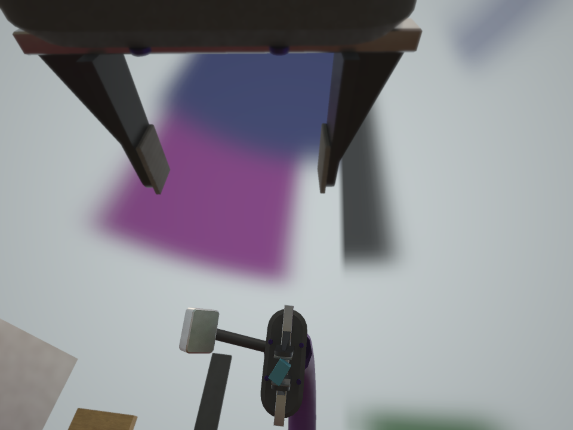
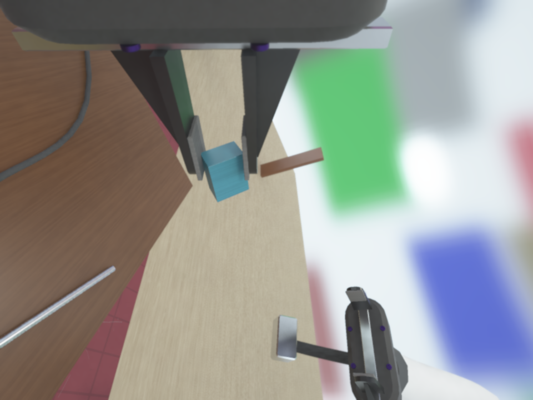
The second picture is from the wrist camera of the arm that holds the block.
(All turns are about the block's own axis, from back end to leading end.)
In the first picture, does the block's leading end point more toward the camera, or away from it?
toward
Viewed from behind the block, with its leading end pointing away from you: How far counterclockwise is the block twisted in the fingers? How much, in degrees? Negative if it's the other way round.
+28
